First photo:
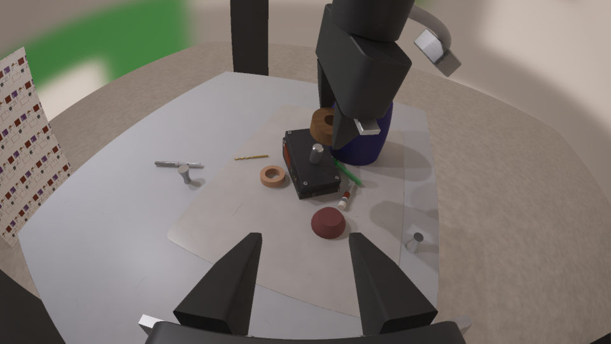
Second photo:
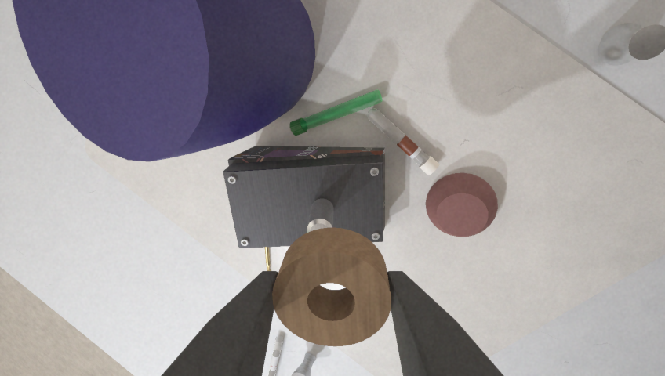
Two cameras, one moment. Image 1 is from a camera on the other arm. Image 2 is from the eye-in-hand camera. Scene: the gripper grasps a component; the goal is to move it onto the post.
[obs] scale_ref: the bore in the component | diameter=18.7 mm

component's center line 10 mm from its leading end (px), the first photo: (330, 125)
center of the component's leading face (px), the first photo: (328, 131)
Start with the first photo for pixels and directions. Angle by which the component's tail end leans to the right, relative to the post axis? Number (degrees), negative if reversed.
-1
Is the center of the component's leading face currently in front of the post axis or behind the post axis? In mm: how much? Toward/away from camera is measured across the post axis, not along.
in front, 6 mm
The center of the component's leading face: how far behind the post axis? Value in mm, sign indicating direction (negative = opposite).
-6
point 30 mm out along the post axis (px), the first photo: (322, 132)
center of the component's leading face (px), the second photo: (333, 273)
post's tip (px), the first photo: (318, 146)
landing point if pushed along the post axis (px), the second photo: (335, 227)
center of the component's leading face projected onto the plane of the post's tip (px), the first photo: (322, 151)
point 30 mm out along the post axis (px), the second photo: (316, 263)
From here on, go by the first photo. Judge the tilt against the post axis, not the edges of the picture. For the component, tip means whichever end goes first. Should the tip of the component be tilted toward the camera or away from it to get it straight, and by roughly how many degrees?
Away from the camera, 2°
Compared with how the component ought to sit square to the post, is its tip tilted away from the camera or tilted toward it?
Toward it
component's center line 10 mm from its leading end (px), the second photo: (332, 288)
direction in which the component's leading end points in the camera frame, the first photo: [-0.13, 0.56, 0.82]
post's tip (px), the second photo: (319, 231)
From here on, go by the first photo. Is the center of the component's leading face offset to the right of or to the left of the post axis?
right
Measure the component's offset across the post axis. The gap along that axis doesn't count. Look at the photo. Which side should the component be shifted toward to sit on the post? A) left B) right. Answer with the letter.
A
